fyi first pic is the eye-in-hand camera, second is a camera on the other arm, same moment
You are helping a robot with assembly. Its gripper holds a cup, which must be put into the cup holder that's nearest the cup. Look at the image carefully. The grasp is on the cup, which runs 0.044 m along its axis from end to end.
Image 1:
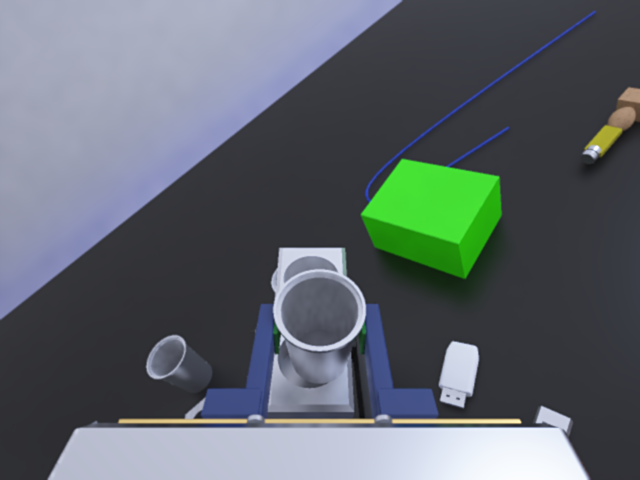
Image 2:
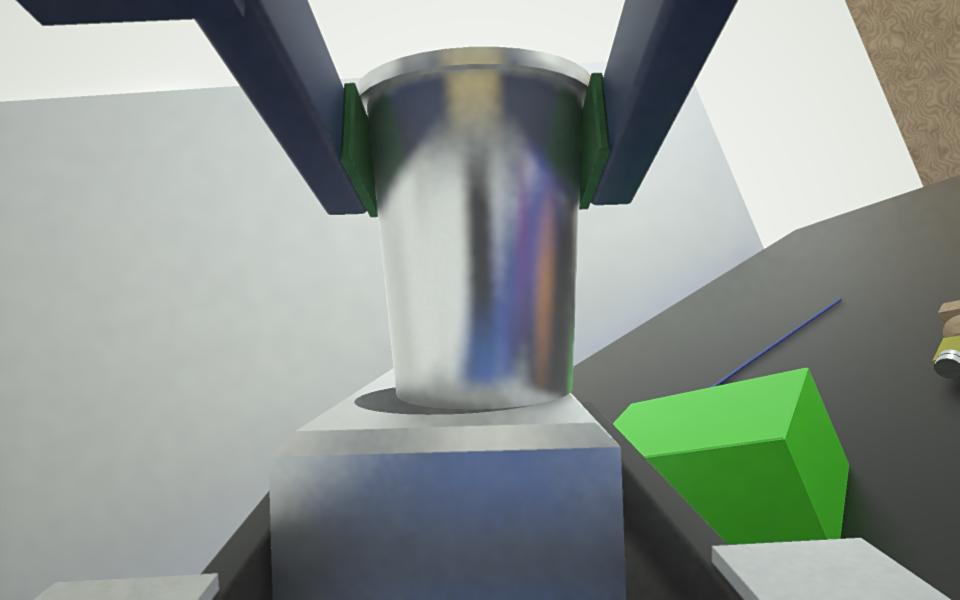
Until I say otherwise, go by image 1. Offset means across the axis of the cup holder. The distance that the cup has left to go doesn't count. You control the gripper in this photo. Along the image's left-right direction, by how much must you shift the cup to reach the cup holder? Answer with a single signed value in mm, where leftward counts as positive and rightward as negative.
+4.3 mm
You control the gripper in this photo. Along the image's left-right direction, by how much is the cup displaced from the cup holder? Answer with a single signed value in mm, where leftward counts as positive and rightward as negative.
-4.3 mm
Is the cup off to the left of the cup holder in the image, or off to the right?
It's off to the right.
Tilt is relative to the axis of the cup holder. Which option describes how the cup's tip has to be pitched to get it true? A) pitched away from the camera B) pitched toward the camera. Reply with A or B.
B
